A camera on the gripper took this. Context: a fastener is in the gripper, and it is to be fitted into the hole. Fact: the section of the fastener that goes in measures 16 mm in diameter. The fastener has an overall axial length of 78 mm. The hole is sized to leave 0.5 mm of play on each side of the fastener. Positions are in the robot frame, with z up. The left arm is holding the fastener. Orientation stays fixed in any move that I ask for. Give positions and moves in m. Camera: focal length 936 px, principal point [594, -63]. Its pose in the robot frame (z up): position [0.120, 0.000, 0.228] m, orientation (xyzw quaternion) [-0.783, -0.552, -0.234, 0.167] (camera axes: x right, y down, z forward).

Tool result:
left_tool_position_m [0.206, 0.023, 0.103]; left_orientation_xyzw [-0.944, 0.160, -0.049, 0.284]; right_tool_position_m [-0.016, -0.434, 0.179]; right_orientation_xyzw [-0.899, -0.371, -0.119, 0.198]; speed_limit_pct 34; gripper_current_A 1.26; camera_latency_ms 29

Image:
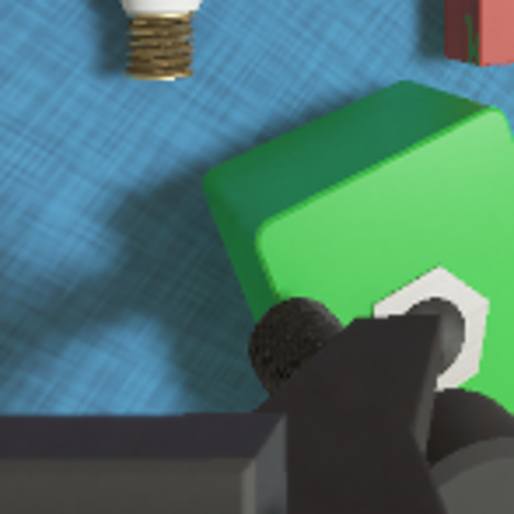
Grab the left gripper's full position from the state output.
[0.206, 0.023, 0.103]

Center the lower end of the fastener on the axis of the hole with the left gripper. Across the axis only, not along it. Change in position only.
[0.017, 0.024, 0.000]

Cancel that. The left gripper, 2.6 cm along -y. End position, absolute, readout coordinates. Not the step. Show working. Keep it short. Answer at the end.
Now at [0.206, 0.023, 0.103]
Move by [0.000, -0.026, 0.000]
x: 0.206 + 0.000 = 0.206
y: 0.023 - 0.026 = -0.003
z: 0.103 + 0.000 = 0.103
Answer: [0.206, -0.003, 0.103]
